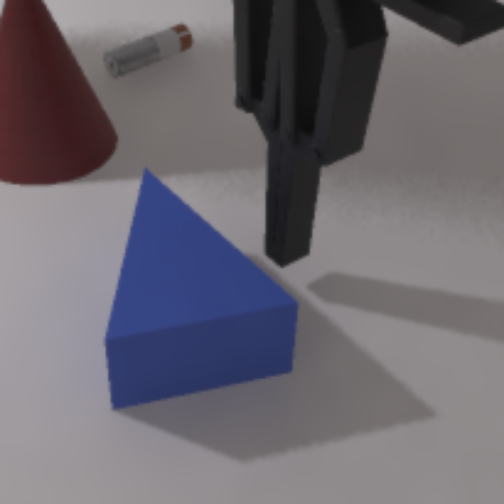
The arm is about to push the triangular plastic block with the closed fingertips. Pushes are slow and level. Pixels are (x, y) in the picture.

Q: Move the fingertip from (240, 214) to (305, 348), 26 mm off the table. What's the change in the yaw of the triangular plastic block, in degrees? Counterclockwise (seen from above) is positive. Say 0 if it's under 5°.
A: -12
